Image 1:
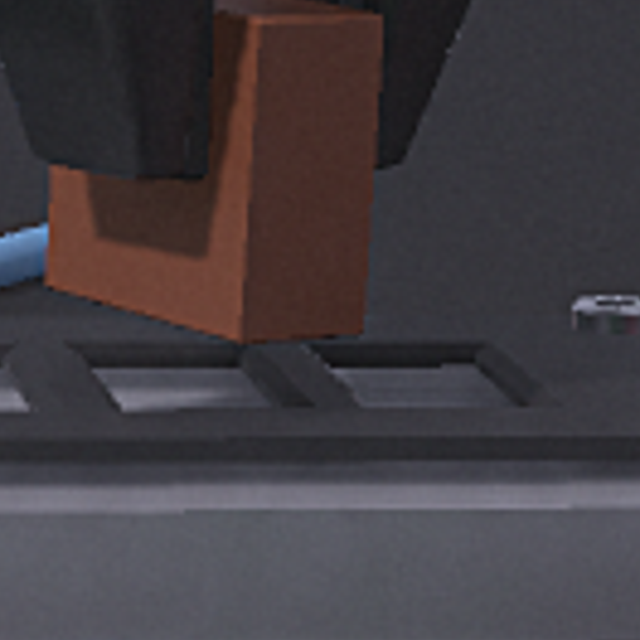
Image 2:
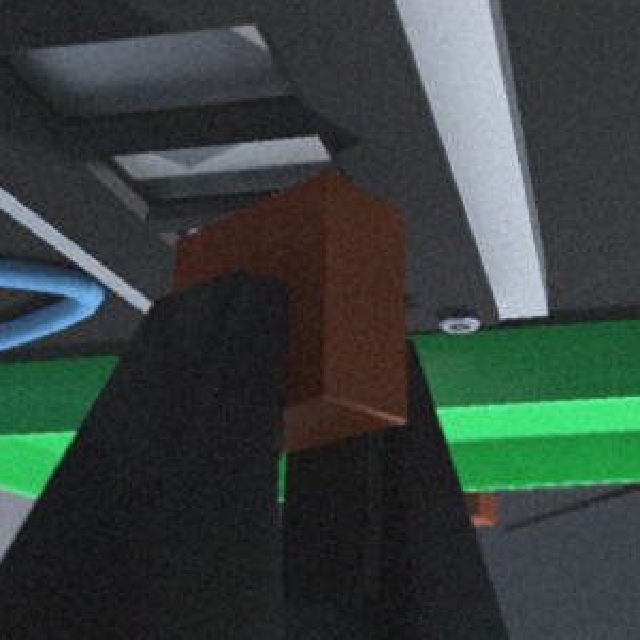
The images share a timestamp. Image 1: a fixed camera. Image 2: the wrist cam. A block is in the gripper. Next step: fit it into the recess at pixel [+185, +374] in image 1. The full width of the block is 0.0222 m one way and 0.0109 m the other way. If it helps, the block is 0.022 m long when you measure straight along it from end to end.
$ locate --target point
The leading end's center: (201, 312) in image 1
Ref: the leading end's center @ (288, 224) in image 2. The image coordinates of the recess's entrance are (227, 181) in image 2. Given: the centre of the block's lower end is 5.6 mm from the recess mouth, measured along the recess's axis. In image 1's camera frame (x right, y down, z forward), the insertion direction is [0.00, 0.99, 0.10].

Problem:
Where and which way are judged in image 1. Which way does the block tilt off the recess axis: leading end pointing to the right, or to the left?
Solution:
Left
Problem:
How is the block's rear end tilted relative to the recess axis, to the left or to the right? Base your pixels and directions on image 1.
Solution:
Right
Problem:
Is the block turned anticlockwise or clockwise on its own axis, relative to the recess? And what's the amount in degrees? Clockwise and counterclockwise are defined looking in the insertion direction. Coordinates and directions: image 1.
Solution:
Anticlockwise, 28.9 degrees
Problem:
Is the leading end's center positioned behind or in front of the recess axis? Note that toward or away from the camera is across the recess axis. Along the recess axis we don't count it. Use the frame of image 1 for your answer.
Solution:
In front
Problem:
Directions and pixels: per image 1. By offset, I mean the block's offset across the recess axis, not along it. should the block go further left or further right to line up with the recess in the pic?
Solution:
further left
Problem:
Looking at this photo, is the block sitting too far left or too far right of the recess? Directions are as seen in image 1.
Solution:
It's sitting too far right.
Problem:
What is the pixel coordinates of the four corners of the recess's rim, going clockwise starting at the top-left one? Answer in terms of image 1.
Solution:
(83, 345), (239, 345), (293, 404), (129, 405)
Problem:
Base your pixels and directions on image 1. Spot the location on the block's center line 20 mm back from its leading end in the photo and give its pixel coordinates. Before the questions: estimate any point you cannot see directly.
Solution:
(219, 30)
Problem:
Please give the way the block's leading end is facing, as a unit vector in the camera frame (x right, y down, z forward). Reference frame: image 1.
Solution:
[-0.05, 0.99, 0.10]
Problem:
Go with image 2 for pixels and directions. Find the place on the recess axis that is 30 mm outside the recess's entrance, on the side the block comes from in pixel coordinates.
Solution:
(219, 460)
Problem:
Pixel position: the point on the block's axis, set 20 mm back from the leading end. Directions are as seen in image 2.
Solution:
(283, 409)
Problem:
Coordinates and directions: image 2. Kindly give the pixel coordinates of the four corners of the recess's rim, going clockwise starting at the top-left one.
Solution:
(97, 165), (317, 143), (347, 196), (149, 214)
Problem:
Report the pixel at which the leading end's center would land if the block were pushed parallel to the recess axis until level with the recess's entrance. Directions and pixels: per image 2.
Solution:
(288, 175)
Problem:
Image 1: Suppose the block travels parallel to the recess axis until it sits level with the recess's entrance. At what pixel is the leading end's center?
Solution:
(200, 391)
